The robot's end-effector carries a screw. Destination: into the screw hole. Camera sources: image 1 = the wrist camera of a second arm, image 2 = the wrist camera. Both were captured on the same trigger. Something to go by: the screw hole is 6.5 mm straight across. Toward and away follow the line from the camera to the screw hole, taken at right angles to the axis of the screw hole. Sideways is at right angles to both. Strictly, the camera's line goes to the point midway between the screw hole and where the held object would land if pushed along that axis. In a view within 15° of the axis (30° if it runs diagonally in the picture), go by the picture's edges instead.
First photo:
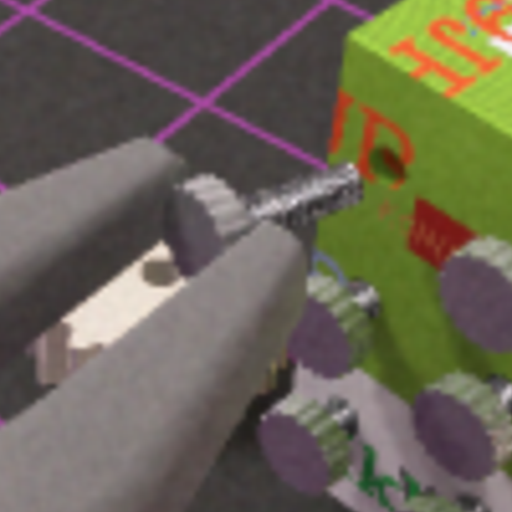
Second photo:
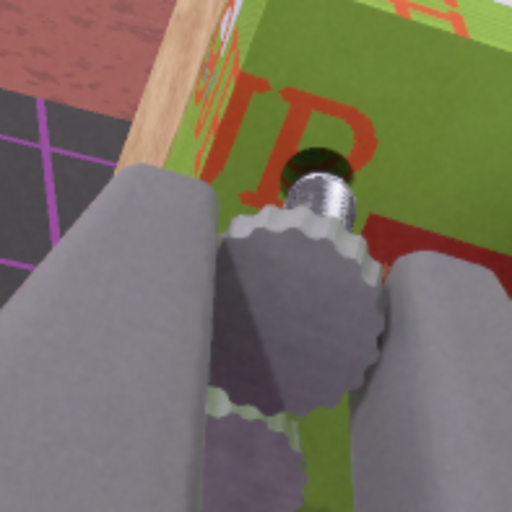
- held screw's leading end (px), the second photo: (321, 205)
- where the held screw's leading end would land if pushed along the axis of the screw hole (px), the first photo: (385, 159)
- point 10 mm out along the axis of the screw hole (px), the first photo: (338, 200)
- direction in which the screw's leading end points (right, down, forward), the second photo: [0.13, -0.26, 0.96]

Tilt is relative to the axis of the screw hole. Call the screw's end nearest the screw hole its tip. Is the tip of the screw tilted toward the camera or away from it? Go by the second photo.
away

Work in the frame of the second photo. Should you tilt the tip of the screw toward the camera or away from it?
toward
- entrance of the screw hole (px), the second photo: (317, 180)
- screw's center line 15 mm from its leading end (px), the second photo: (299, 269)
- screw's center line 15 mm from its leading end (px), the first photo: (259, 215)

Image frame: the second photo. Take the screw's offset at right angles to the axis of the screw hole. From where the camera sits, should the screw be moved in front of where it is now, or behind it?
behind

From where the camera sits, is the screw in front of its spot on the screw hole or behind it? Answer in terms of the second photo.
in front
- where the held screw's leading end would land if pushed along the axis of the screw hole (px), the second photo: (316, 169)
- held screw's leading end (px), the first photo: (351, 182)

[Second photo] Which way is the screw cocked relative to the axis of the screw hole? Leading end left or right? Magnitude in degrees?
9 degrees right

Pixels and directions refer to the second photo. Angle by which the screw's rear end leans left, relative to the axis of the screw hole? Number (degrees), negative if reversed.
9
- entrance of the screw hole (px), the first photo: (387, 166)
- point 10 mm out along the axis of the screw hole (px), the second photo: (324, 234)
